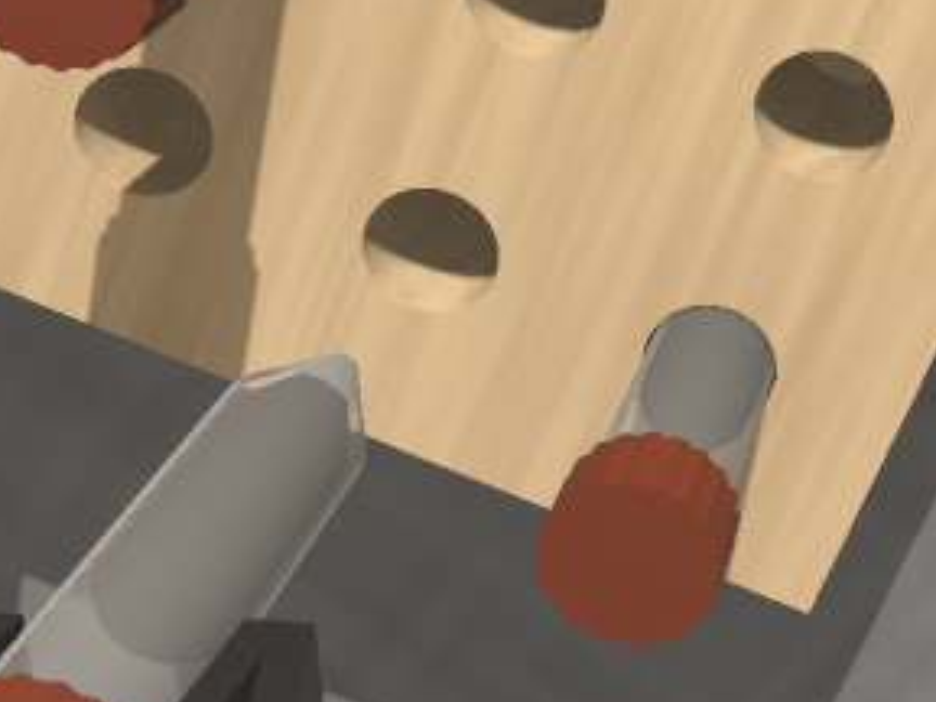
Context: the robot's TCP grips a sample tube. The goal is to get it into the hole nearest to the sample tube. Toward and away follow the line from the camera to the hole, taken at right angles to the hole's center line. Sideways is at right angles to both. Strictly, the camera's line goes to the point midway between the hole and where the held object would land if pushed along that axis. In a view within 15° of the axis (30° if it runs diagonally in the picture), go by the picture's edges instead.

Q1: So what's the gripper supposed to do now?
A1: It's lined up and straight, so slide it straight in.
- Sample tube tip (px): [340, 369]
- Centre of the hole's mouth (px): [430, 250]
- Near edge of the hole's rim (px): [468, 201]
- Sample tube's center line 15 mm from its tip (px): [232, 512]
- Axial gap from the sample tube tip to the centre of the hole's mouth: 16 mm
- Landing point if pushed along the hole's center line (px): [430, 250]
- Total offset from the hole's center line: 0 mm
